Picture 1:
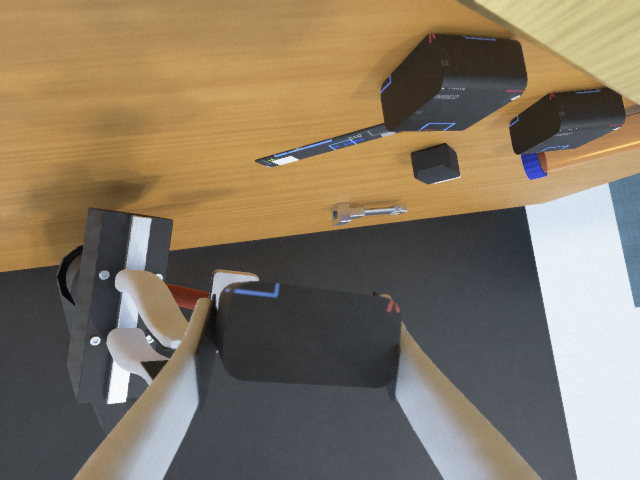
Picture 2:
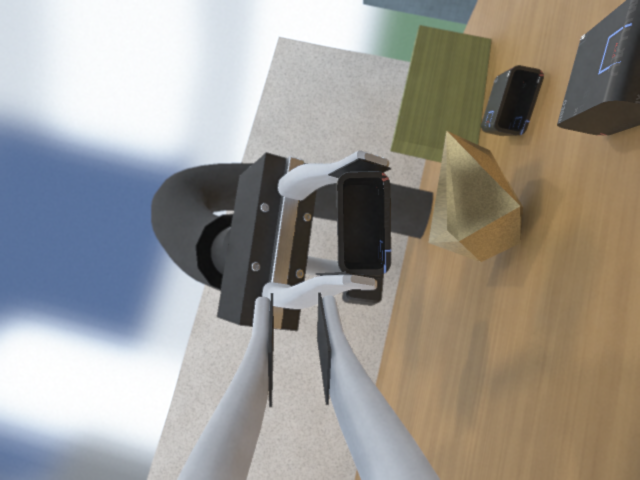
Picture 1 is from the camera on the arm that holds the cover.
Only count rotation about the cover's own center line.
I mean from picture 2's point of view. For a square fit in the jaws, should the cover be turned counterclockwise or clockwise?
Clockwise

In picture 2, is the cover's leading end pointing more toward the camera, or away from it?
Toward

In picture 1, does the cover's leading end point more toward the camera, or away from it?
Away
